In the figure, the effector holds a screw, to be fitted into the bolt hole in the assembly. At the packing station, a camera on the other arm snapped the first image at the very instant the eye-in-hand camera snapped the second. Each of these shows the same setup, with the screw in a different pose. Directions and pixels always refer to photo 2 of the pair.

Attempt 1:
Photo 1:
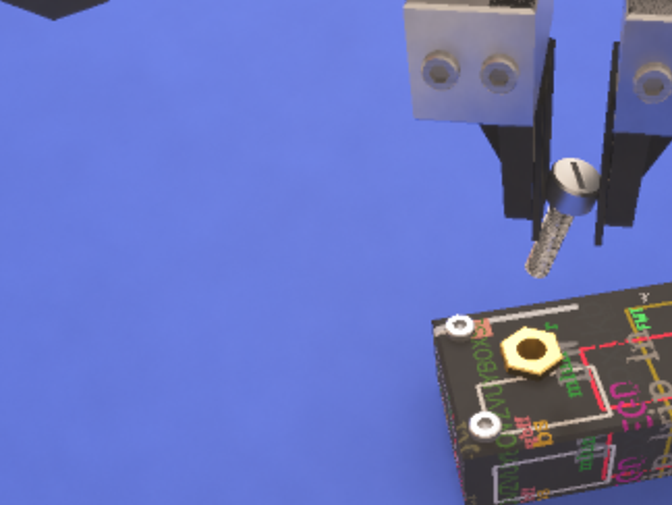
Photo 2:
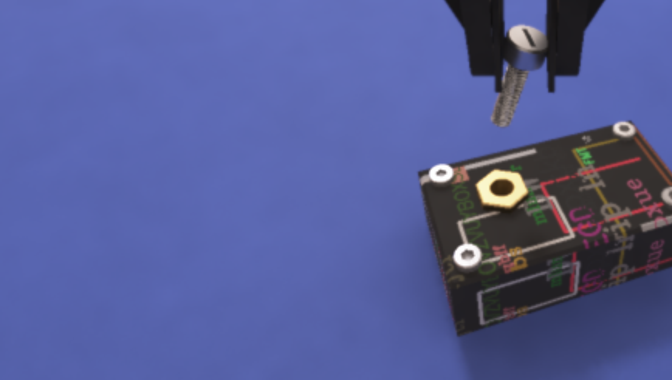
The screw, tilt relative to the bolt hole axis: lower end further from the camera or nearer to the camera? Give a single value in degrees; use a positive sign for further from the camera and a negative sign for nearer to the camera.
4
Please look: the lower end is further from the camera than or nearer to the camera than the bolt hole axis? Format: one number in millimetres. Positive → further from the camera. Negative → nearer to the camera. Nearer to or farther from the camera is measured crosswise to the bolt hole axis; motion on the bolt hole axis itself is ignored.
3.8
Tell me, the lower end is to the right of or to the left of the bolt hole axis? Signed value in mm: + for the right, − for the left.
0.4
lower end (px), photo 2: [500, 120]

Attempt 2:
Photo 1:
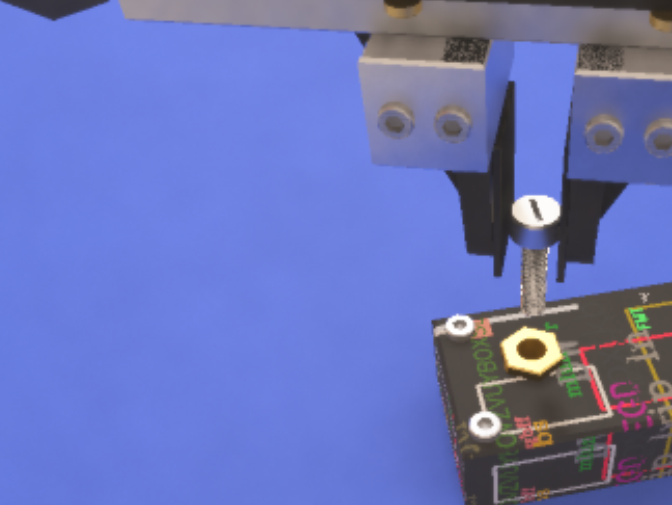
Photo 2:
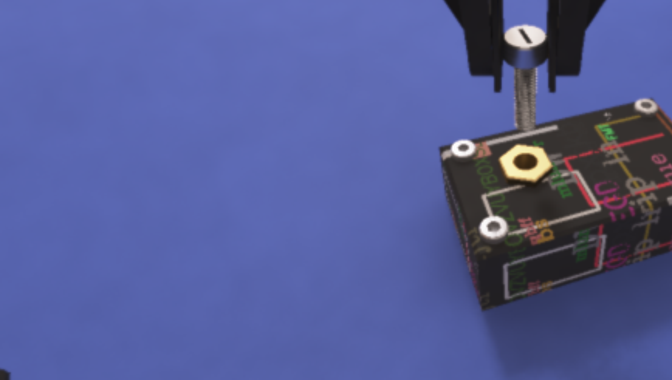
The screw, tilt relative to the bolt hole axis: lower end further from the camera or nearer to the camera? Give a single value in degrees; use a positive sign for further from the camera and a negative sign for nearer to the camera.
0
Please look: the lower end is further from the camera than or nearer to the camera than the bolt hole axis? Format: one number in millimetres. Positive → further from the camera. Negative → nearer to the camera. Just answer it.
0.0
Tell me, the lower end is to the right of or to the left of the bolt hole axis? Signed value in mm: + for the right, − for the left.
0.0
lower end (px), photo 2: [525, 125]

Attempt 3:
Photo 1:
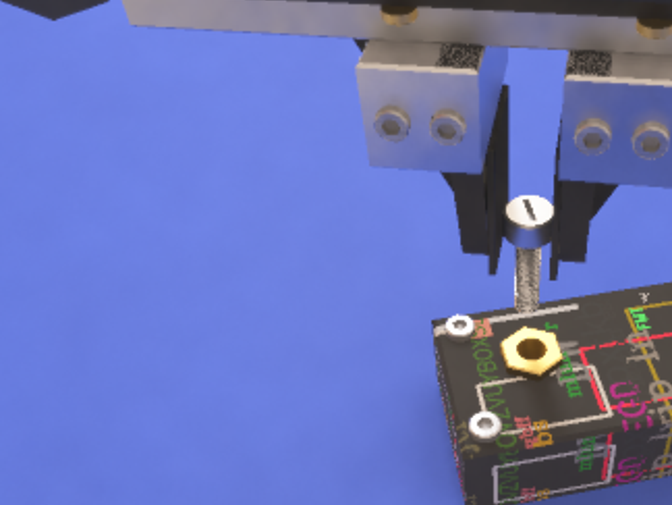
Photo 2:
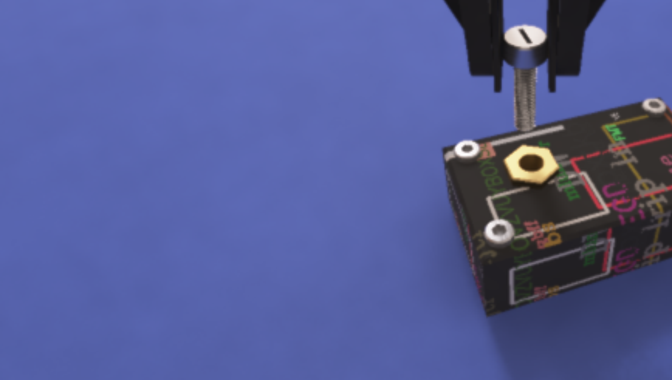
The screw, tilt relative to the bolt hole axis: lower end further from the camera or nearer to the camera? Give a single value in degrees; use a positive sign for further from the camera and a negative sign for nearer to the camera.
0
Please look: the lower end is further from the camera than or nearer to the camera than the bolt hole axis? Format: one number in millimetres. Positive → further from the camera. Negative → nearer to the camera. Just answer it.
2.9
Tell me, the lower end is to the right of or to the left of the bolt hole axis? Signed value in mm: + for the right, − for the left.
-1.5
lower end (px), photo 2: [524, 125]

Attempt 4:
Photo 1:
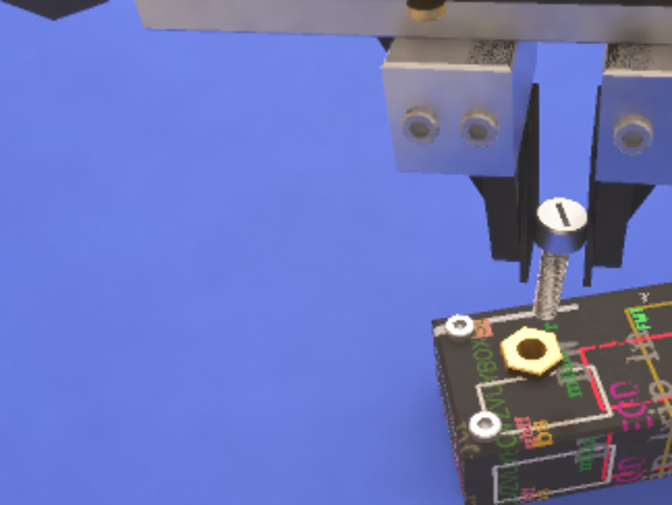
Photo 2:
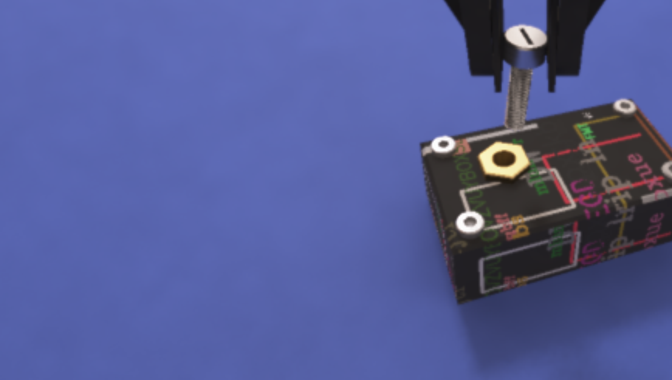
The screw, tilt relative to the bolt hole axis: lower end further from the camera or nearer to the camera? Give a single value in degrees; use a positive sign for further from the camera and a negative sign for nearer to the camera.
1
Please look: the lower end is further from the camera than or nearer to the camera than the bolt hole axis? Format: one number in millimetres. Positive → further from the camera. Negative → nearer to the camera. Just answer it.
-2.1
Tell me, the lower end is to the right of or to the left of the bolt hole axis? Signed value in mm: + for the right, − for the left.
2.5
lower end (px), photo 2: [514, 124]

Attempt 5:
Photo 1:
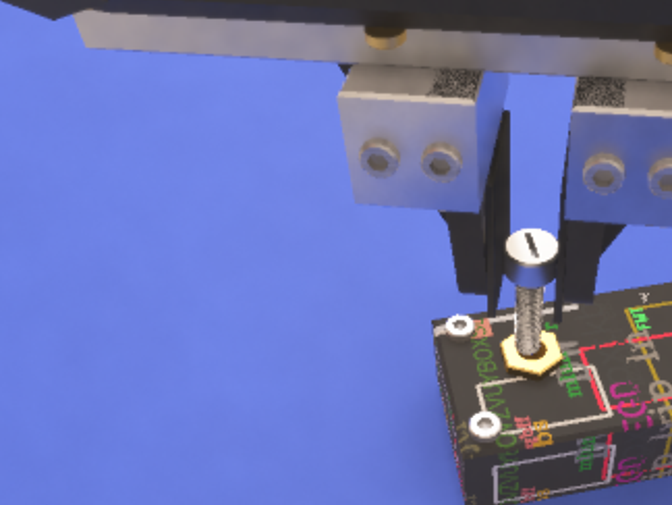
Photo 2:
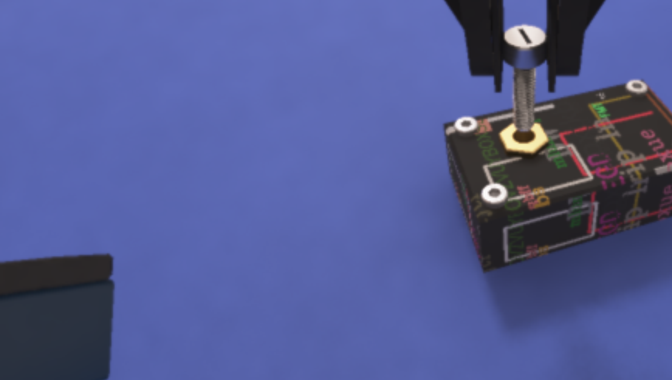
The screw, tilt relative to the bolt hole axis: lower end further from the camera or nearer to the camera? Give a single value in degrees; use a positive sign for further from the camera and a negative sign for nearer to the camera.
0
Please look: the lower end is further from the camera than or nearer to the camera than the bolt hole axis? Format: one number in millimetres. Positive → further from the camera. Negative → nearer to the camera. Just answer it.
-11.8
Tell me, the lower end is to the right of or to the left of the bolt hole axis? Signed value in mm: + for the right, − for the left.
0.0
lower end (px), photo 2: [523, 125]

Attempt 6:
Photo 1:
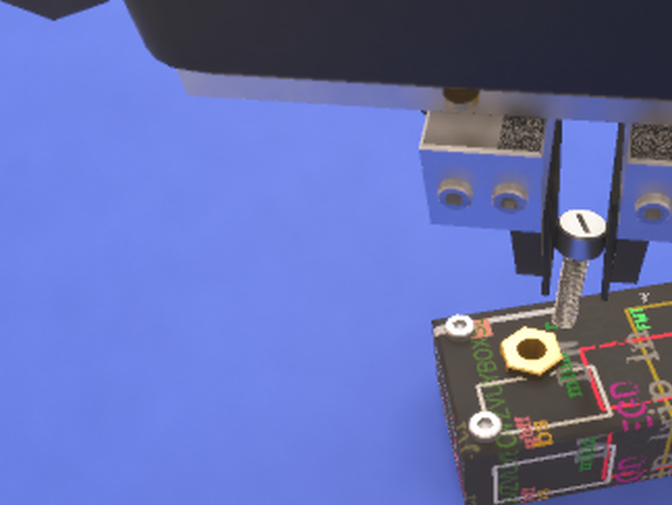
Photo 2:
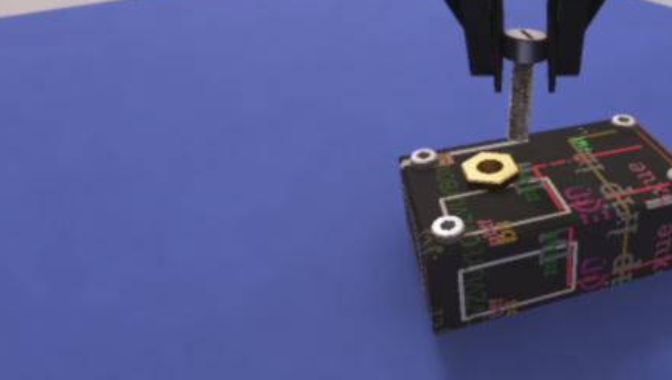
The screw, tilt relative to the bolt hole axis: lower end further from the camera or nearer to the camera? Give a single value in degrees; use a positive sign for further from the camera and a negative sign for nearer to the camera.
-4
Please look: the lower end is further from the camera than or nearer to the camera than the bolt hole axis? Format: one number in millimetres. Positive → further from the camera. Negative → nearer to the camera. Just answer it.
2.9
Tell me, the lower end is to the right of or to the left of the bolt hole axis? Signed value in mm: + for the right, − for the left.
6.3
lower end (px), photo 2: [517, 137]
